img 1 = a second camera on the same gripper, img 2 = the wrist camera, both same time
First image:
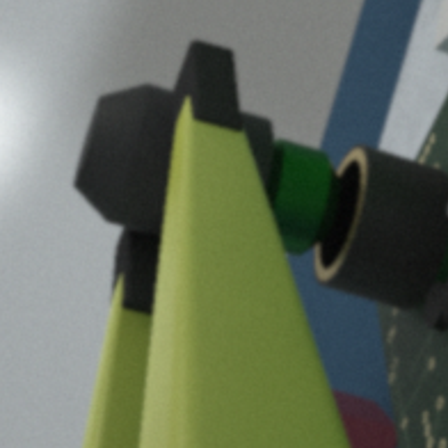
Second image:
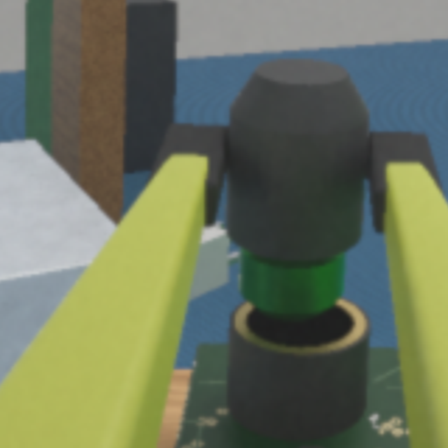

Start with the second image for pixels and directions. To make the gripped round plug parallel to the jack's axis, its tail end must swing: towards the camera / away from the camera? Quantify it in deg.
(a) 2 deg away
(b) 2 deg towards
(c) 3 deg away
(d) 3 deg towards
c
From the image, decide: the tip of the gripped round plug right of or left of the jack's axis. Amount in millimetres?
left, 2 mm
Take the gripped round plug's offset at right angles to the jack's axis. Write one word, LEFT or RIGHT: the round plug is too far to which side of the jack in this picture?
LEFT
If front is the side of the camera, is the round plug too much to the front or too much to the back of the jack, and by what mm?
Too much to the back, 3 mm.
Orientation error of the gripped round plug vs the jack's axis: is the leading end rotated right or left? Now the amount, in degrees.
0 deg
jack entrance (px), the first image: x=340, y=213
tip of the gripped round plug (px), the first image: x=324, y=207
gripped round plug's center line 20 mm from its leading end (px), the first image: x=216, y=177
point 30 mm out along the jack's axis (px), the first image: x=173, y=162
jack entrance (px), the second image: x=300, y=320
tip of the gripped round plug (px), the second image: x=290, y=301
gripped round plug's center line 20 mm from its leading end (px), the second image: x=295, y=196
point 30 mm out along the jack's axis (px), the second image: x=307, y=156
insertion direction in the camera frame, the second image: [-0.05, 0.99, 0.15]
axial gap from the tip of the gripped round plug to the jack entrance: 2 mm
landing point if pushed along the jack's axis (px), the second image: x=290, y=311
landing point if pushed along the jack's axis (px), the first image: x=334, y=210
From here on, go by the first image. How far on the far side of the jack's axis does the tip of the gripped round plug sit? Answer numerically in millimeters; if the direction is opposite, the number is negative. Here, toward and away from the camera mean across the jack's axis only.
4
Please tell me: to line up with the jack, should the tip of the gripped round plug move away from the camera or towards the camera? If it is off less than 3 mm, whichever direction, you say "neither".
towards
